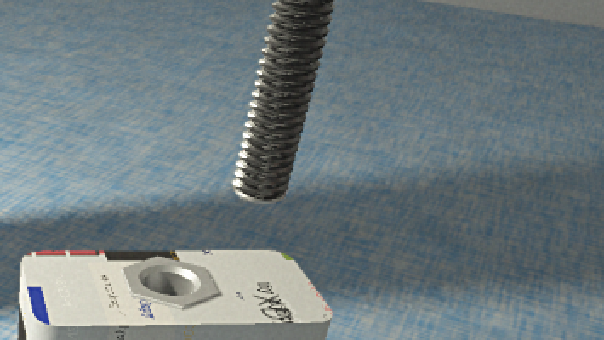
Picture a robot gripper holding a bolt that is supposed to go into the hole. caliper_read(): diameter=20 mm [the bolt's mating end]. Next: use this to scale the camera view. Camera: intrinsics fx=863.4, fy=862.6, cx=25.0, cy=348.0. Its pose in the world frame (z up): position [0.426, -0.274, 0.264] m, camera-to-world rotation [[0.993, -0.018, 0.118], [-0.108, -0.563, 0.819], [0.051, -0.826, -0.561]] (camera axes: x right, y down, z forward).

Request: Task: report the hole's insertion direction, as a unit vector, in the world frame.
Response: [0.00, 0.00, -1.00]
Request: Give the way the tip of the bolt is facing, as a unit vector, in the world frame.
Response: [0.00, 0.04, -1.00]
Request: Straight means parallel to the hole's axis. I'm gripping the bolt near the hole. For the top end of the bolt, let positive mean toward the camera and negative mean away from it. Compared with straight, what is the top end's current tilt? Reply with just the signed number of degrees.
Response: 2
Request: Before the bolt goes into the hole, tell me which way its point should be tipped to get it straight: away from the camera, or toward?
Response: Toward
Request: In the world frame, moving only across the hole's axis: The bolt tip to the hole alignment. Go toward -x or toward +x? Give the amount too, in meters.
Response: 0.0255 m -x
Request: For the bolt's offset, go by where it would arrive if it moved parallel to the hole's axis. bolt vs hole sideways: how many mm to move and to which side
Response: 26.4 mm, left
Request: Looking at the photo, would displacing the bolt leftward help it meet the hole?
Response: Yes
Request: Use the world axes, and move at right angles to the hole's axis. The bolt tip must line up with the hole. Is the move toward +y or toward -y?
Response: +y
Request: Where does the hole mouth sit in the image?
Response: [169, 279]
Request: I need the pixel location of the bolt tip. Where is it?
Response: [258, 192]
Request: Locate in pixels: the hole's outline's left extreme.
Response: [144, 275]
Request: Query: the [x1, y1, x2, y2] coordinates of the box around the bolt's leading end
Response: [233, 181, 283, 204]
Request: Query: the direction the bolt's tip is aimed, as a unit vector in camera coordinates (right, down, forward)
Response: [-0.06, 0.80, 0.60]
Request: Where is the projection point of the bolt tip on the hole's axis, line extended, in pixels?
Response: [185, 184]
